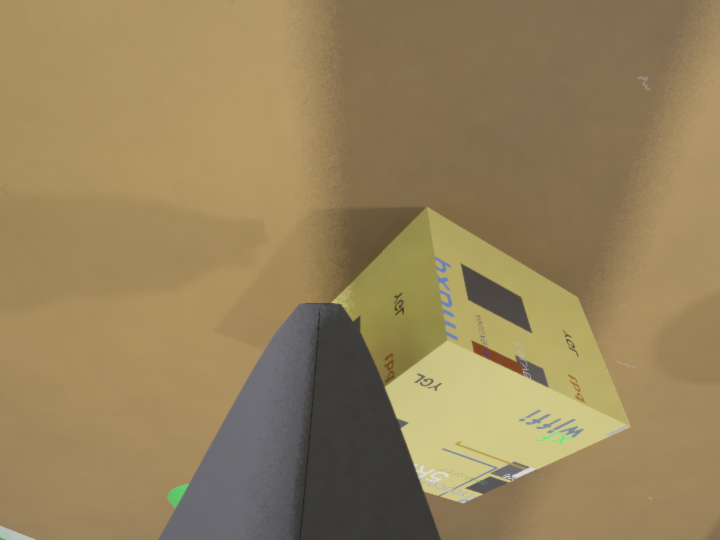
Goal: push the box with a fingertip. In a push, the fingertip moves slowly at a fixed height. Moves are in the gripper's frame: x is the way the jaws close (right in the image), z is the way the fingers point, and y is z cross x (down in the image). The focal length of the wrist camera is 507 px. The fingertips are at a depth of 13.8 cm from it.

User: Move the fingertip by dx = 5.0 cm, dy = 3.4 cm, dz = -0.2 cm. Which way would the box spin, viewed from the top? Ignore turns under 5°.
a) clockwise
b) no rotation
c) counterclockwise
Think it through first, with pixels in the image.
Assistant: The push goes from (321, 311) to (483, 381).
In the image, it goes mostly right.
The center of mass is at (446, 369). Projected to the push's height, it's at (450, 392).
The push's line passes above the center of mass.
Pushing right, above the center of mass, turns it clockwise.
Answer: a
